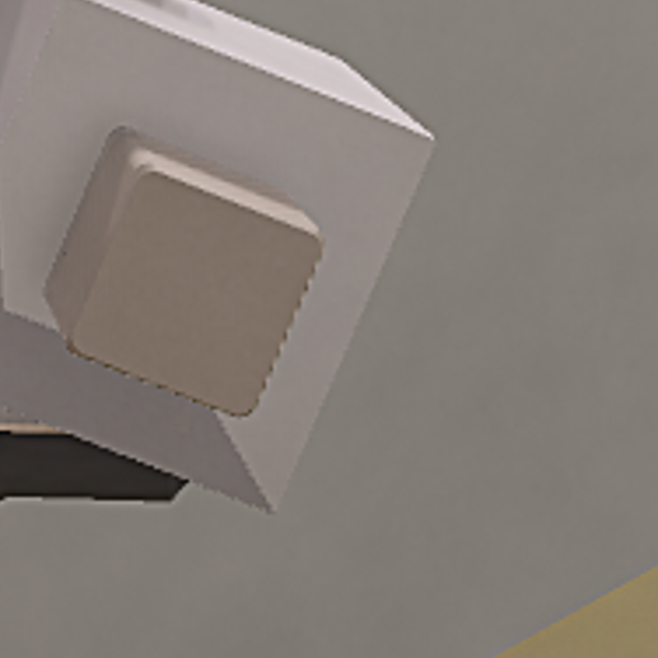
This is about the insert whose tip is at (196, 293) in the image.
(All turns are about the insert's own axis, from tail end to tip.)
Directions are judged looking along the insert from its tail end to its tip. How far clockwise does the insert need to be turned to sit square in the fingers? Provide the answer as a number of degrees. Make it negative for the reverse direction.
22
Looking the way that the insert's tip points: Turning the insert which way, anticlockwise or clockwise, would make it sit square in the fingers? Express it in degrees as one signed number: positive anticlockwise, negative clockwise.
-22
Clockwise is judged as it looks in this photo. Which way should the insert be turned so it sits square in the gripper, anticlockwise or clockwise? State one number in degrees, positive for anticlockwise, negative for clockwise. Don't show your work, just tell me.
22
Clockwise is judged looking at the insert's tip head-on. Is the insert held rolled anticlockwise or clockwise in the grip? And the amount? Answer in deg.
clockwise, 22°
